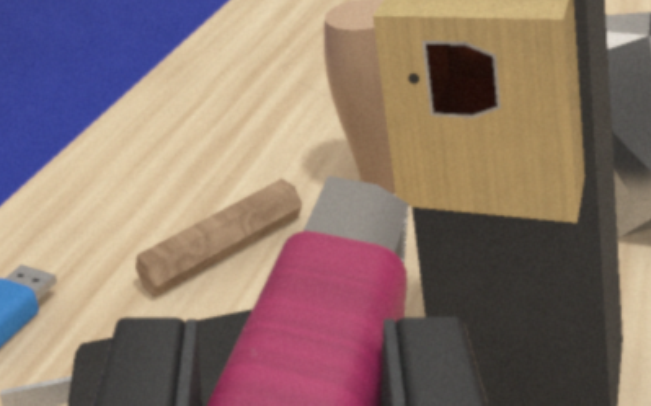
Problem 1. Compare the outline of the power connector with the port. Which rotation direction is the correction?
Counterclockwise
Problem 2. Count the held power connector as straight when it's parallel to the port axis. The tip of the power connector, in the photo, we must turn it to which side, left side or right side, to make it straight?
right
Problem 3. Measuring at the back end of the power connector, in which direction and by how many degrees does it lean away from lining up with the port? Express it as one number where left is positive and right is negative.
-4°
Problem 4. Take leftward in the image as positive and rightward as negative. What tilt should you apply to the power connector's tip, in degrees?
-4°
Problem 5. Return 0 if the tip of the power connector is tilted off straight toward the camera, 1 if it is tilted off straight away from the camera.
1
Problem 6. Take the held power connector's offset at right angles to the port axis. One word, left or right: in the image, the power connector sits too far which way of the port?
left
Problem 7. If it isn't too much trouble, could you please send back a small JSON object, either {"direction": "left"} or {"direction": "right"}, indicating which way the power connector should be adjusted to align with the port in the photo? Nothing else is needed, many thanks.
{"direction": "right"}
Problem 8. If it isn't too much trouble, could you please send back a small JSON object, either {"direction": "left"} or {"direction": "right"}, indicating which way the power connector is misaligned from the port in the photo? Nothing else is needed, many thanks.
{"direction": "left"}
